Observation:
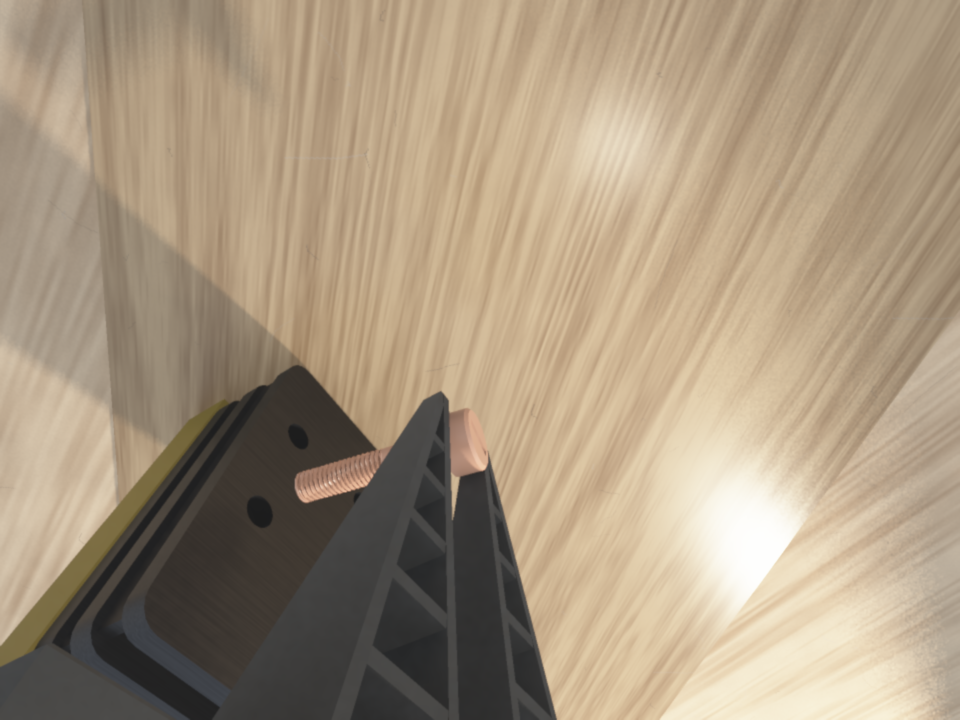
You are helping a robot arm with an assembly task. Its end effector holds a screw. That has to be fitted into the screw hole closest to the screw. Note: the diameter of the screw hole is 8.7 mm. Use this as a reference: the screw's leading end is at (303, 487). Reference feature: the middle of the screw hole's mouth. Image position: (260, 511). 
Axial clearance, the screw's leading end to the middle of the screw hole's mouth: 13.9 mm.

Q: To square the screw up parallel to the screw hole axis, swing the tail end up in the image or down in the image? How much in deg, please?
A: Up, 10°
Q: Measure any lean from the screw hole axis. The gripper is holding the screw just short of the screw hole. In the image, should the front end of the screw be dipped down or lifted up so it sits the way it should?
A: down
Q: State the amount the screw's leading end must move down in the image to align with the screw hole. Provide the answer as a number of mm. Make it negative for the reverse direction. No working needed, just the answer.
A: +1
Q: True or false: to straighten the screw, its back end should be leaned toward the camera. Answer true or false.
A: true
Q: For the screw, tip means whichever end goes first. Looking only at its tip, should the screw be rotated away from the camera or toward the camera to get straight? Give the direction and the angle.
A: Away from the camera, 6°
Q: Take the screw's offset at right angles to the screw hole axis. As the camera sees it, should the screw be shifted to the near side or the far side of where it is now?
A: the near side
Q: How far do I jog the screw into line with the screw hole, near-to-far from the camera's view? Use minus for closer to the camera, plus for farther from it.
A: -1 mm
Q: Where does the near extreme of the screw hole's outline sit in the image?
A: (248, 517)
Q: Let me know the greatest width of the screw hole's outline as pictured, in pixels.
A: 34 px
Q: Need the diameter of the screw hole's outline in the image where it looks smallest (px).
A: 24 px
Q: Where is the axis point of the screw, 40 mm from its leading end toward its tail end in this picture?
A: (450, 445)
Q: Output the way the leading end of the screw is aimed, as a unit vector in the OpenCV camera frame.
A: [-0.94, 0.29, 0.18]
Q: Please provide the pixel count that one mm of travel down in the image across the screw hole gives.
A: 3.9
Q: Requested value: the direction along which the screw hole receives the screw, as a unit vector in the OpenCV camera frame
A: [-0.85, 0.45, 0.27]
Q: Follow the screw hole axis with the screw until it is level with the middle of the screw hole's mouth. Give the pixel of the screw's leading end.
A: (261, 508)
